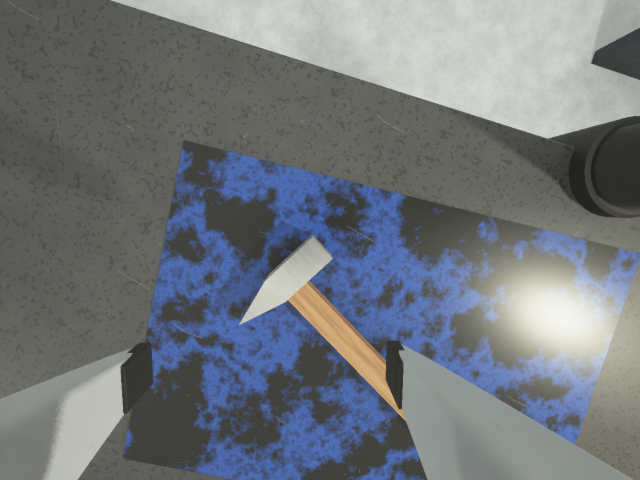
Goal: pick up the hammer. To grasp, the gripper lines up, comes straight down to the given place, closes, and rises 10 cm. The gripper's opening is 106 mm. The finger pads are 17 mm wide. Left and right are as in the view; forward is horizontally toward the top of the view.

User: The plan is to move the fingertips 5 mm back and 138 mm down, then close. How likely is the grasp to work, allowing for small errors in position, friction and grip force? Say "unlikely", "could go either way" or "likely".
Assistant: could go either way

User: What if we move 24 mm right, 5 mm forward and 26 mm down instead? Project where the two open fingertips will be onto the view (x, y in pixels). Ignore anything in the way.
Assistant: (221, 329) and (418, 327)

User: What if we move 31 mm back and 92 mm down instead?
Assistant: (213, 342) and (356, 341)

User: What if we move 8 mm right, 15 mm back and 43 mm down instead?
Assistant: (202, 351) and (381, 349)
